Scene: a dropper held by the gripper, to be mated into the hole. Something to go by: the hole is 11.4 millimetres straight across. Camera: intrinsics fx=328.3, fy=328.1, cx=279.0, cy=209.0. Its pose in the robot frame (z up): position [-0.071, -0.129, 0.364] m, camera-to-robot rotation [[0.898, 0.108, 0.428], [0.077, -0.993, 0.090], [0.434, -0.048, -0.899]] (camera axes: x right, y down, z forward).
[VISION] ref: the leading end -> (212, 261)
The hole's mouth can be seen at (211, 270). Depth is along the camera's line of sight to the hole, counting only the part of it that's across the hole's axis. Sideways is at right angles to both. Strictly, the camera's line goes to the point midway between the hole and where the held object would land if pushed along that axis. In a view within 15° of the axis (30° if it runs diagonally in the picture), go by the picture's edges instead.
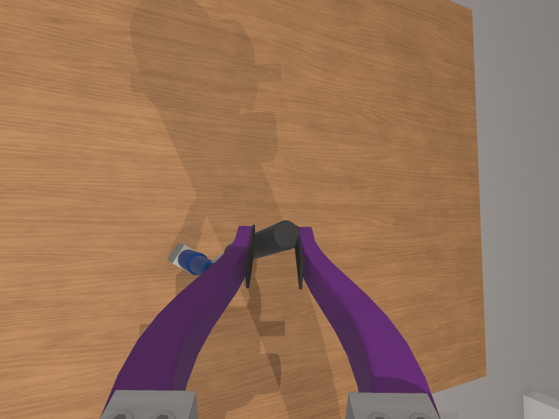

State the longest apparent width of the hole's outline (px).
15 px
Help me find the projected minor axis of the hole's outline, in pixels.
14 px
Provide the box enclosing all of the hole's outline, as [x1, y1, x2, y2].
[204, 263, 219, 278]
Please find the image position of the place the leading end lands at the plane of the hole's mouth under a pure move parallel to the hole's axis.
(211, 261)
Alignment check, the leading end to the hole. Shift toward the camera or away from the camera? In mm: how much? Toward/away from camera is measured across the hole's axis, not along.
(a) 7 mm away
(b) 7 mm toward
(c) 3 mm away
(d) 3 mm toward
c
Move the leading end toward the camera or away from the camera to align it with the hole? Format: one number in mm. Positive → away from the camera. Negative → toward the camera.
3
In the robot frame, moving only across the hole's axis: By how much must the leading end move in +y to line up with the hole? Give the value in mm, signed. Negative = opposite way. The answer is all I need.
-7
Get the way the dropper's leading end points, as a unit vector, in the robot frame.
[-0.03, -0.20, -0.98]
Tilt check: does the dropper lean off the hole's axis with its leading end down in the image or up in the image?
down
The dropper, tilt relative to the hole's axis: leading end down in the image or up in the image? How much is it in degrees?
down, 12 deg
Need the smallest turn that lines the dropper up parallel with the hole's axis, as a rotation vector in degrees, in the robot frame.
[12, -2, 0]
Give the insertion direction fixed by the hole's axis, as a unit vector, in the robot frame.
[0.00, 0.00, -1.00]
